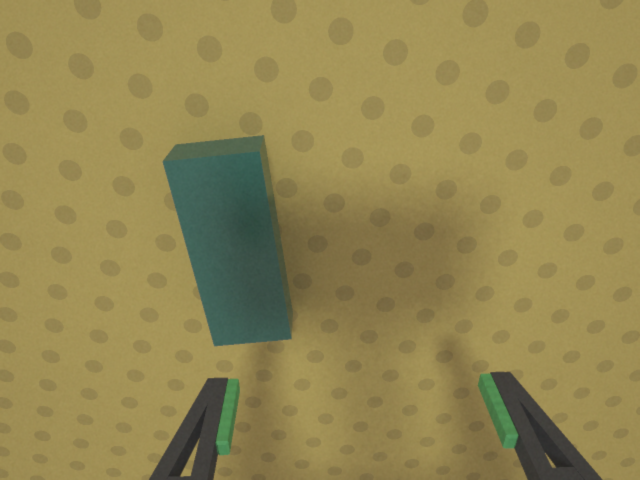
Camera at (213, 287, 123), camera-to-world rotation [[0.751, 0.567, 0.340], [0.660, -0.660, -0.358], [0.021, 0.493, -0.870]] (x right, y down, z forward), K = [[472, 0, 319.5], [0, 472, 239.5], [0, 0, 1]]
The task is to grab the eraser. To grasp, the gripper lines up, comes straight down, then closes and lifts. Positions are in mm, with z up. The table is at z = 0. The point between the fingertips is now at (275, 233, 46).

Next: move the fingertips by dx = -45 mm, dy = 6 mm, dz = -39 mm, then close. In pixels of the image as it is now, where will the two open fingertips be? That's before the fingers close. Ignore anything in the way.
(134, 177) and (341, 174)

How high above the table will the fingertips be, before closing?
7 mm

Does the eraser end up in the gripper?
Yes
